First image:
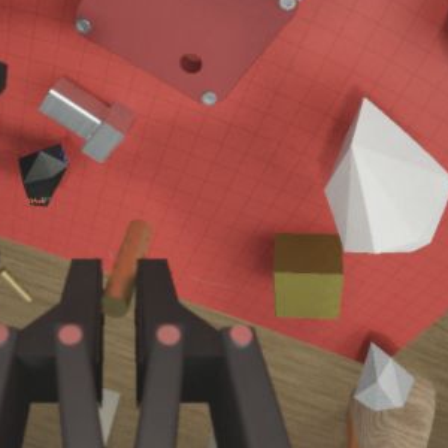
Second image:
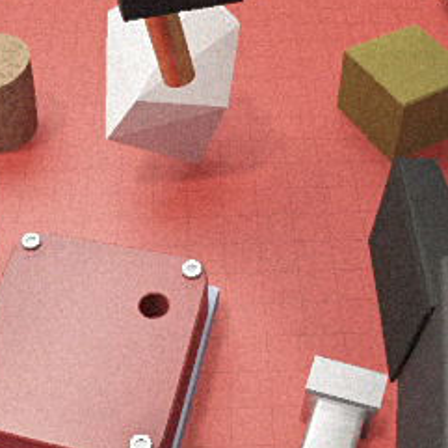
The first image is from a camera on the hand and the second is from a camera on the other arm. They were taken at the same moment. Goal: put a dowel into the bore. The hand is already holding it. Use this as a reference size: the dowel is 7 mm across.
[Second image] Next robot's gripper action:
Tilt the dowel's rear end 9.8 deg right, pivoting on its tip. Move the dowel 11.5 mm left and 0.7 mm toward the camera. Then guide it straight in.
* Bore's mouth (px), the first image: [190, 64]
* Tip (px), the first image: [139, 229]
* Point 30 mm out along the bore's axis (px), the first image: [178, 100]
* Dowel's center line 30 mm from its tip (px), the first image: [115, 300]
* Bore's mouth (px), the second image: [153, 305]
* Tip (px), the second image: [179, 76]
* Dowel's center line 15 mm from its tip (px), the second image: [162, 20]
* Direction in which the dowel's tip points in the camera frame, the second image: [0.21, 0.59, 0.78]
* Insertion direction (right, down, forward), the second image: [0.05, 0.61, 0.79]
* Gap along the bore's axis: 84.1 mm
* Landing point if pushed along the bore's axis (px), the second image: [193, 299]
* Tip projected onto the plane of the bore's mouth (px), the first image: [186, 89]

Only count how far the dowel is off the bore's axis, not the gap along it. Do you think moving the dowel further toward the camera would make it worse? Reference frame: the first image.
No

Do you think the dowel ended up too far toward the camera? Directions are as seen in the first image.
No
